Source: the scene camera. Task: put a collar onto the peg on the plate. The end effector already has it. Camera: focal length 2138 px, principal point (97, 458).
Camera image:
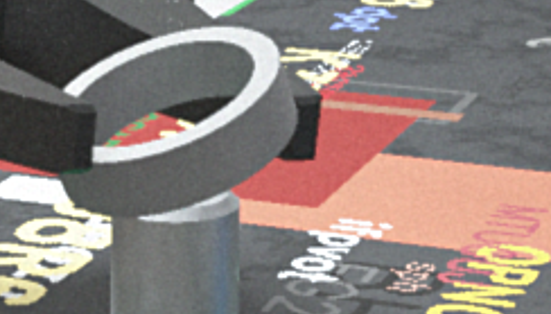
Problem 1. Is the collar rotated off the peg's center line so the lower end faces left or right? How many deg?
18 deg right
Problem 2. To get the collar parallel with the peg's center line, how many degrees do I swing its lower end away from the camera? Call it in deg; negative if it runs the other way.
-12
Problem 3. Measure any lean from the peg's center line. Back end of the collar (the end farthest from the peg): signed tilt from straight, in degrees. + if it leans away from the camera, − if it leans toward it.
-12°
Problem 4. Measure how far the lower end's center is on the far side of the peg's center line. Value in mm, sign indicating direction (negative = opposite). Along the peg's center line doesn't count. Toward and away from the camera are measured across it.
-1
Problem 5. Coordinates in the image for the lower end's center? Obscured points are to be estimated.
(179, 148)
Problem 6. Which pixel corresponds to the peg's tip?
(175, 191)
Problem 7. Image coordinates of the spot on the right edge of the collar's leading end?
(297, 115)
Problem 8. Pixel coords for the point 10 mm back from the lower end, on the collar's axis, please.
(162, 101)
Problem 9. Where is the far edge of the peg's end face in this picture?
(175, 175)
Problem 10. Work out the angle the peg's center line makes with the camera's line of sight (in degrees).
73
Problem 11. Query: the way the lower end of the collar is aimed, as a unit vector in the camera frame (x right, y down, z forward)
[0.32, 0.76, 0.56]
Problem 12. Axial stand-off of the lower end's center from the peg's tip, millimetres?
8 mm
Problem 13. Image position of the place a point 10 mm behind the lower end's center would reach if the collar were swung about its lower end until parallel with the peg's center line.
(179, 94)
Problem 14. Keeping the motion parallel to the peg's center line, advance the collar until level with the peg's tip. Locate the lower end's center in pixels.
(178, 193)
